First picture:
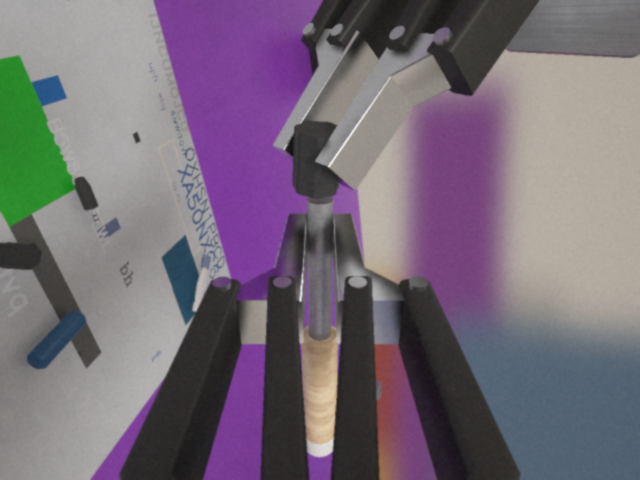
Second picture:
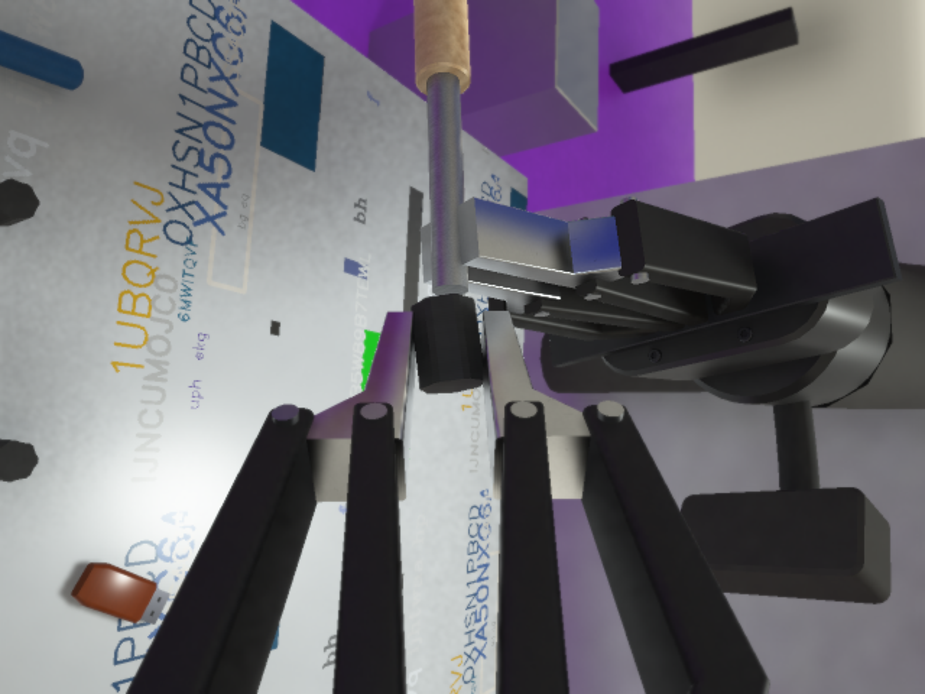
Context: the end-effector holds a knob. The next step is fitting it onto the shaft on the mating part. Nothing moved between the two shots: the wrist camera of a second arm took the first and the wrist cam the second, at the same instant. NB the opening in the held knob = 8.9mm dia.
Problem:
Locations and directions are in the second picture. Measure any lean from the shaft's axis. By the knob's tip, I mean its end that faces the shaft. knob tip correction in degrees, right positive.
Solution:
5.4

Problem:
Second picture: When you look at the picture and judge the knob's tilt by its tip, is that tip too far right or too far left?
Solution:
The tip is too far left.

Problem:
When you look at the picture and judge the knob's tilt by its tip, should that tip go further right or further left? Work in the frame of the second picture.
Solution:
The tip should go further right.

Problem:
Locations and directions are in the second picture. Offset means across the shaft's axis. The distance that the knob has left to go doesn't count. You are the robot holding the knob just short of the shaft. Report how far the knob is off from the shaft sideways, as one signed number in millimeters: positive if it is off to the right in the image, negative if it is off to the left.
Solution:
-2.0 mm

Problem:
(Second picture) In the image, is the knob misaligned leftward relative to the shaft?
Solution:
Yes
